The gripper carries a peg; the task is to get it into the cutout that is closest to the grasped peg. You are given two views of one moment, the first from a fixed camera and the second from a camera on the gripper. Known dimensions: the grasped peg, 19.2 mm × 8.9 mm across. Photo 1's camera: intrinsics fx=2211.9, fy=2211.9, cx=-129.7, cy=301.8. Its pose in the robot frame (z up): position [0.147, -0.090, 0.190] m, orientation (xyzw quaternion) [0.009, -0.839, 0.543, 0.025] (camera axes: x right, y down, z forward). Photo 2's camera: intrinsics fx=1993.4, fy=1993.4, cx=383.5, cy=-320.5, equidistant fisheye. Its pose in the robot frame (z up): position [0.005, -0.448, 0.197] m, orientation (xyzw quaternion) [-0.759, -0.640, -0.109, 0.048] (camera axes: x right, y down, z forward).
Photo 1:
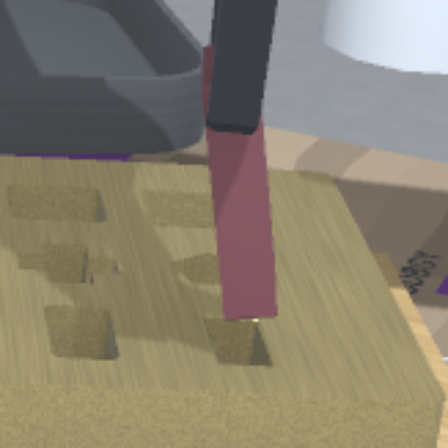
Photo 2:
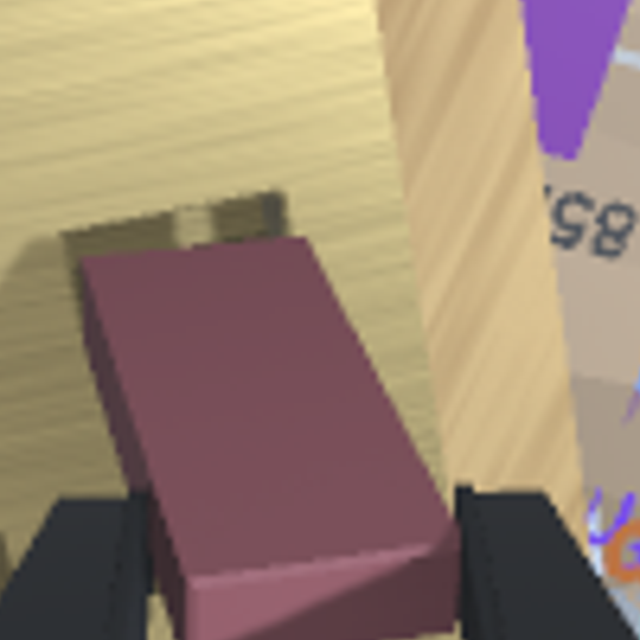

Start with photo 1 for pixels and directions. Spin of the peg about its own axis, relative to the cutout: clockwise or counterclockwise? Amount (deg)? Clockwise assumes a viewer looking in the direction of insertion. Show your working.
Across its tip, its midline runs from (227, 295) to (273, 292)
Matched to the cutout, that would run from (227, 297) to (272, 290)
So it's rolled about 8° clockwise
=> 8° clockwise
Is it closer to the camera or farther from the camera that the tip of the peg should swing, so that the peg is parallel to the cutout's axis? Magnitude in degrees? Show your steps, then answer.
If it were straight, the peg would be seen about 67° from end-on
It's seen about 63° from end-on
Its tail end leans 67 - 63 = 4° closer to the camera, so its tip points farther from the camera
=> 4° closer
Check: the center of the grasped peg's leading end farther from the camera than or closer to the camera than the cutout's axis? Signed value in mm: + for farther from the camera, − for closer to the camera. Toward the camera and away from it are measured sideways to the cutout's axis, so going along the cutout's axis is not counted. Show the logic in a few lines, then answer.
Photo 1: tip at (250, 294), cutout at (238, 339)
Photo 2: tip at (192, 287), cutout at (181, 262)
Let g be the gap along the axis, d the offset away from photo 1's camera, and s the offset to the right in photo 1
s ≈ 1.0 mm
In photo 1 it looks 8.0 mm out along the axis: 0.91 g + 0.41 d = 8.0
In photo 2 it looks 0.1 mm across the axis (right is positive): -0.93 d + 0.36 s = 0.1
Solving: g = 8.7 mm, d = 0.3 mm
=> 0.3
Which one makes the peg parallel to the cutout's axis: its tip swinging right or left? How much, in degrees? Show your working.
Tip at (250, 294)
20 mm back along its center line: (240, 188)
If it were straight, that would be at (264, 185)
The difference has a component of 23.5 px left
At about 6.02 px/mm, that's 23.5 / 6.02 = 3.9 mm
Its tail end leans asin(3.9 / 20) = 11° that way, so its tip points right
=> 11° left
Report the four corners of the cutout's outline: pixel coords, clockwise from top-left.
(205, 315), (256, 317), (273, 365), (220, 362)
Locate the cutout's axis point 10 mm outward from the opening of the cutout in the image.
(245, 287)
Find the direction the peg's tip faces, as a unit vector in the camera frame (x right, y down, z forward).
[0.16, 0.88, 0.44]
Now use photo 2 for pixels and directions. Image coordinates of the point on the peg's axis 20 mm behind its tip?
(247, 423)
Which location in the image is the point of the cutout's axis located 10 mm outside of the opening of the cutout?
(197, 302)
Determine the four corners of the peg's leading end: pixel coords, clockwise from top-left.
(86, 258), (297, 238), (295, 313), (88, 334)
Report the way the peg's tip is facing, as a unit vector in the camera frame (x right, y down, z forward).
[-0.29, -0.26, 0.92]
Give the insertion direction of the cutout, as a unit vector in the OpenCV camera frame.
[-0.23, -0.07, 0.97]
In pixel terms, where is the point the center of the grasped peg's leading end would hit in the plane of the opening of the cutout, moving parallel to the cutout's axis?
(179, 252)
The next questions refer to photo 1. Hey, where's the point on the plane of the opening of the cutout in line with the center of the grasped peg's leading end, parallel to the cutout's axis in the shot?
(244, 339)
